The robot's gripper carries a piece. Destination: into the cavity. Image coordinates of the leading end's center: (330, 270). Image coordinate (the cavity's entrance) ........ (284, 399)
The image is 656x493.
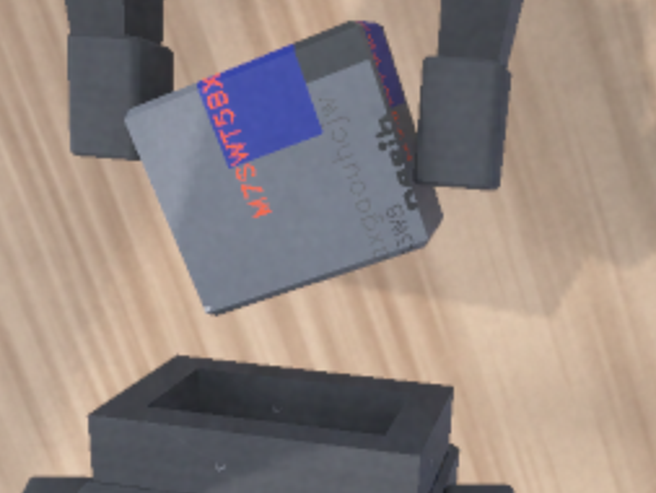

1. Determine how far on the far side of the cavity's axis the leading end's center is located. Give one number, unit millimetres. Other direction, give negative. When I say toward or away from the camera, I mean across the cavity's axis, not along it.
3

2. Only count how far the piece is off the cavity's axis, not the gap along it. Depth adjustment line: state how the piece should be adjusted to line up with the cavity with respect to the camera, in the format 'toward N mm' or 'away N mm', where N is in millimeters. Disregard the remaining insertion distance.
toward 3 mm

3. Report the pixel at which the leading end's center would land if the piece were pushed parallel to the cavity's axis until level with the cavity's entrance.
(326, 394)

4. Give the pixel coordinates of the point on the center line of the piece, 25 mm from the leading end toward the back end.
(260, 81)

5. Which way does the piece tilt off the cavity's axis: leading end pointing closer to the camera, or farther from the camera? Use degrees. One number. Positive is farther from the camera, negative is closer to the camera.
-4

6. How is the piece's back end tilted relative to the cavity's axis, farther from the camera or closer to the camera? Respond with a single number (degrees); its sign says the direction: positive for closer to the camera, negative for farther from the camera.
-4

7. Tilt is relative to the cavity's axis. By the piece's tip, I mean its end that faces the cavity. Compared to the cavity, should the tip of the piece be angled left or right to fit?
Left.

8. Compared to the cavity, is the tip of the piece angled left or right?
Right.

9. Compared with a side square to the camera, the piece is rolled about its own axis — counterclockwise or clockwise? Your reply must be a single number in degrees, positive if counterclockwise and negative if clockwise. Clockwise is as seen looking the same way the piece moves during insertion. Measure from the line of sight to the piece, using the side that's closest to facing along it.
-16

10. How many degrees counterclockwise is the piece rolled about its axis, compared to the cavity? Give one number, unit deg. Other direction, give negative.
2
